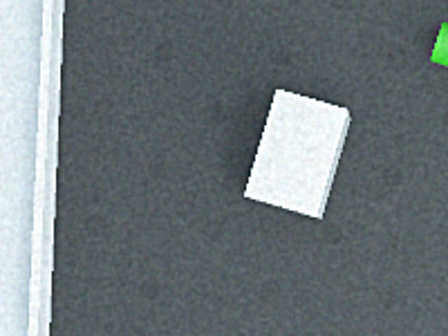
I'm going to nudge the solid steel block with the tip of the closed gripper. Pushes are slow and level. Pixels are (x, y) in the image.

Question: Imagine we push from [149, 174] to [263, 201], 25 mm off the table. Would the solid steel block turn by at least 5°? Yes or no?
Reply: Yes

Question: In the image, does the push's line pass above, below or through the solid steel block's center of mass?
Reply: Below it

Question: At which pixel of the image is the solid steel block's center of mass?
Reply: [299, 155]
